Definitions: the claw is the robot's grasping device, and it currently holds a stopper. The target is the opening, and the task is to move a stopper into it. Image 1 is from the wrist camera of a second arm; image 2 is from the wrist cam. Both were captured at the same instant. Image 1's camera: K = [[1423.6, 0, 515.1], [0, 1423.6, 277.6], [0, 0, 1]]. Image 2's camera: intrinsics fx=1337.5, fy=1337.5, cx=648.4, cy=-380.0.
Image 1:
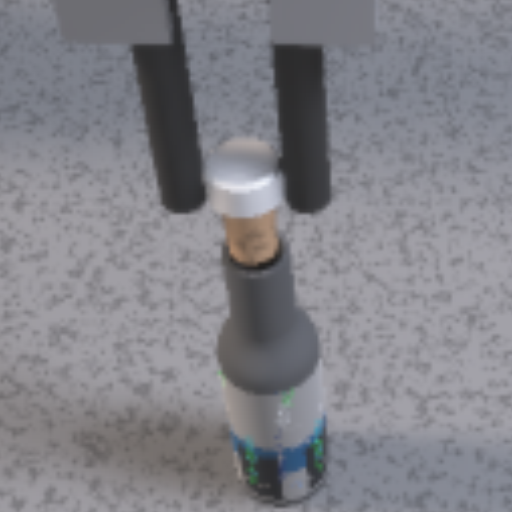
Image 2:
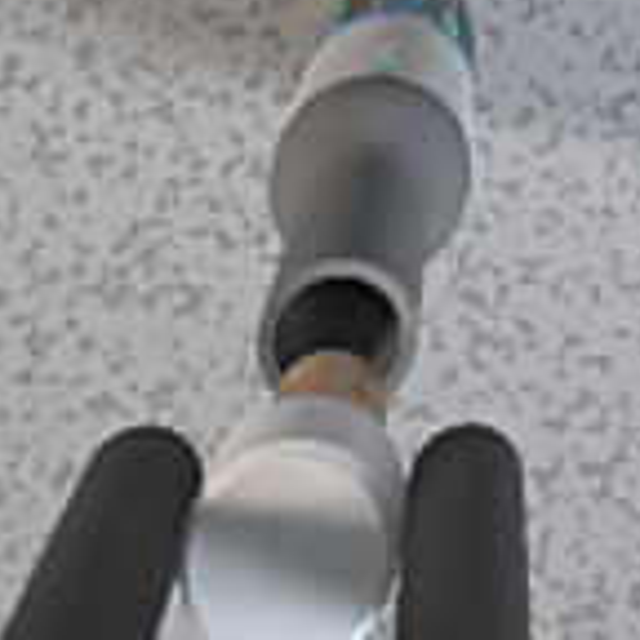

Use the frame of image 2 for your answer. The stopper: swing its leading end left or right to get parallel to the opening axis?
Left
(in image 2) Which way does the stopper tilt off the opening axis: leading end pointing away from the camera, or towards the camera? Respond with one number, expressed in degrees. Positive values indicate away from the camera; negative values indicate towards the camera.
6.4
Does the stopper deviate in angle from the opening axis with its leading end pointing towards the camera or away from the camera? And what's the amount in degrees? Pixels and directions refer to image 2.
Away, 6.4°
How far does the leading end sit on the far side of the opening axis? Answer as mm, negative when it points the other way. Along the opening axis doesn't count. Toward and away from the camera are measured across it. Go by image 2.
3.8
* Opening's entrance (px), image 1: [255, 249]
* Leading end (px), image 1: [253, 247]
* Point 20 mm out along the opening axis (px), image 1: [248, 195]
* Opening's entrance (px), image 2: [337, 338]
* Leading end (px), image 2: [330, 409]
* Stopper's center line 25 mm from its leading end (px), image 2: [291, 550]
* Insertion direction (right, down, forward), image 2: [-0.12, 0.00, 0.99]
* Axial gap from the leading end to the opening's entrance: 6.0 mm
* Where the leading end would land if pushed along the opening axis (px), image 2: [336, 376]
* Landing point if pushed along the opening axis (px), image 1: [255, 262]
